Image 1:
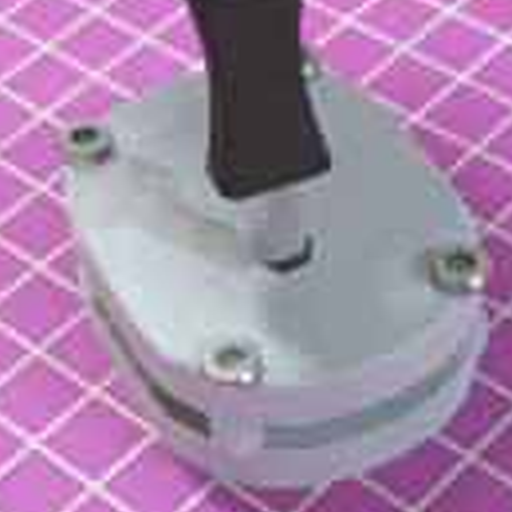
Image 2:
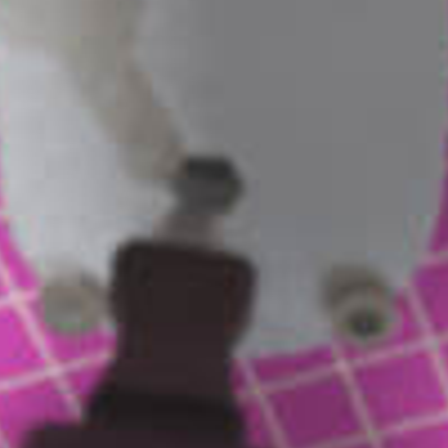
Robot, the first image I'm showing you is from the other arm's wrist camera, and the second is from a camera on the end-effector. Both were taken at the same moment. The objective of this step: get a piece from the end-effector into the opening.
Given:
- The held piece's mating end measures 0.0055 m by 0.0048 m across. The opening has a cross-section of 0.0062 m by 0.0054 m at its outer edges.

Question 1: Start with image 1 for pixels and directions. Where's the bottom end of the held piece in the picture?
(280, 243)

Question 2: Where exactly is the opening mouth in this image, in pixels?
(283, 250)

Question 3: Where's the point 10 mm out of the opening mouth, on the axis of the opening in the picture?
(277, 175)

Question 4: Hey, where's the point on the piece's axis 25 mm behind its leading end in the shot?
(248, 23)

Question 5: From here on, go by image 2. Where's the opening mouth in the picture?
(207, 185)

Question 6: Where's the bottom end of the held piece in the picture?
(189, 233)

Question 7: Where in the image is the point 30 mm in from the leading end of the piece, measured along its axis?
(163, 433)

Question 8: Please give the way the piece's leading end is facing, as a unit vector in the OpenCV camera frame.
[0.00, -0.56, 0.83]

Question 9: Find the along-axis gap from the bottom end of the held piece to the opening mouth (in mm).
4 mm

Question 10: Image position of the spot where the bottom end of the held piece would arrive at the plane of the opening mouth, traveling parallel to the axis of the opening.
(191, 209)

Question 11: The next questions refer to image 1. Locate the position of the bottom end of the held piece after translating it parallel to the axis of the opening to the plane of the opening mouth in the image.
(282, 269)

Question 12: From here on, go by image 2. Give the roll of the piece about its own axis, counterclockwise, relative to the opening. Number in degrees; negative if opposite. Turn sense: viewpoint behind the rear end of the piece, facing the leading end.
-7

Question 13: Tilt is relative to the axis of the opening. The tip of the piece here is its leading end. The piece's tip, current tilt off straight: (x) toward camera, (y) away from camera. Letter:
y

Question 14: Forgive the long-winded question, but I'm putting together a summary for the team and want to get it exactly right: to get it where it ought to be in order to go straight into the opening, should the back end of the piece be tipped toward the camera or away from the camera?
Away

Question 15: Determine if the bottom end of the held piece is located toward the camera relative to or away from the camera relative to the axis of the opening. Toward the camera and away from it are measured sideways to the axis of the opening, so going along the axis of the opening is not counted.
away

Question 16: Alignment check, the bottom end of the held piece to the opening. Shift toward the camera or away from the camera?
toward

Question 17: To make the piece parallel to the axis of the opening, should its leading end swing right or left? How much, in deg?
left, 1 degree

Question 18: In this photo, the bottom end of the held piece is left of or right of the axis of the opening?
left

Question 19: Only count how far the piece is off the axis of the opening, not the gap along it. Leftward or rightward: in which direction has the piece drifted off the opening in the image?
Leftward
